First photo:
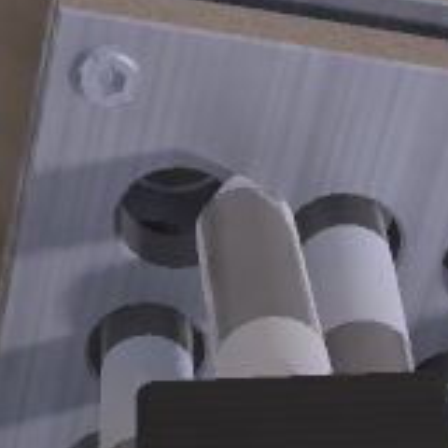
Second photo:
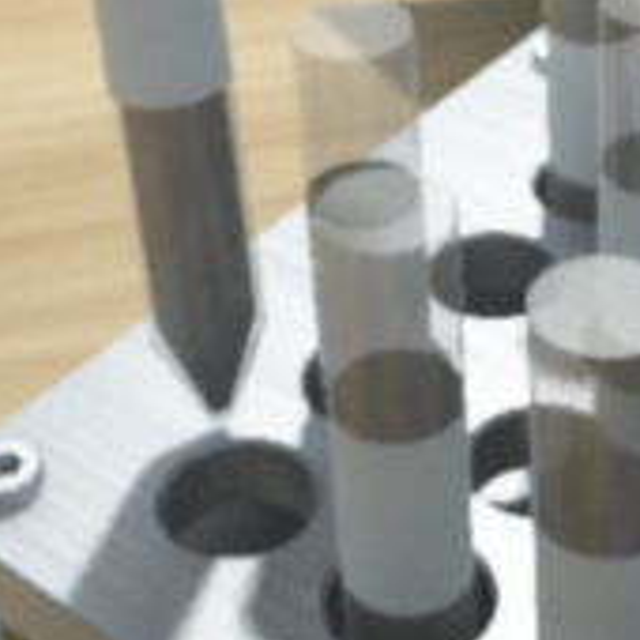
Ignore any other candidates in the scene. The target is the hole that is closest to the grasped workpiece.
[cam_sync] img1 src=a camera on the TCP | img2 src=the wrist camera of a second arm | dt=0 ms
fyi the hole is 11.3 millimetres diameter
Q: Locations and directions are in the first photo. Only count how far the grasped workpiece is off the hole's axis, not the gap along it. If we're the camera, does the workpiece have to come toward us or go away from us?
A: away from us
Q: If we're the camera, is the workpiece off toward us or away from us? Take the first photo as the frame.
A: toward us
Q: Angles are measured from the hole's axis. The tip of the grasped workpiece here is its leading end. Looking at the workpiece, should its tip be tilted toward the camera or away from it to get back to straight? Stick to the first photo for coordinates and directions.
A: toward
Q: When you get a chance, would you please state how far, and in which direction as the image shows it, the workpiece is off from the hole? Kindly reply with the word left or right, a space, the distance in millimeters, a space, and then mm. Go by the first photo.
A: right 5.6 mm
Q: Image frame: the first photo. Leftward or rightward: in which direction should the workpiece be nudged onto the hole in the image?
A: Leftward
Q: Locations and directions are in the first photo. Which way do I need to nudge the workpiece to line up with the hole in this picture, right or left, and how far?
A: Left, 5.6 mm
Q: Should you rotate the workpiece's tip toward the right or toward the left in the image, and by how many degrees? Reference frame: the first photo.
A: Toward the right, 3°
